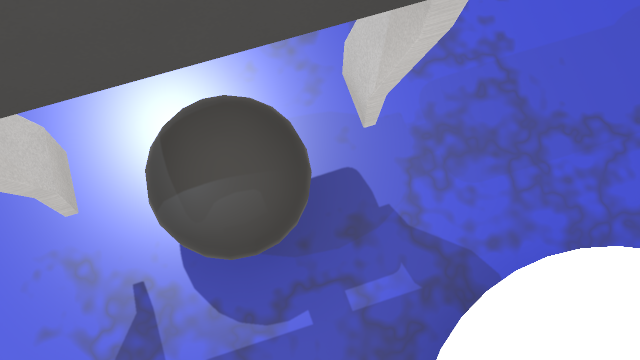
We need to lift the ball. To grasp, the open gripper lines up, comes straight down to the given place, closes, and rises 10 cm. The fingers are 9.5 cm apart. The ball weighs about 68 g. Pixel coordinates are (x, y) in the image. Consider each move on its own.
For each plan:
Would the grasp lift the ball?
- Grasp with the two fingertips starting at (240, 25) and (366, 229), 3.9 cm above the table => No.
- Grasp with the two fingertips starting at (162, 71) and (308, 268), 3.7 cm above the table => Yes.
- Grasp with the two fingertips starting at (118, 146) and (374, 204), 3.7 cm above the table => Yes.
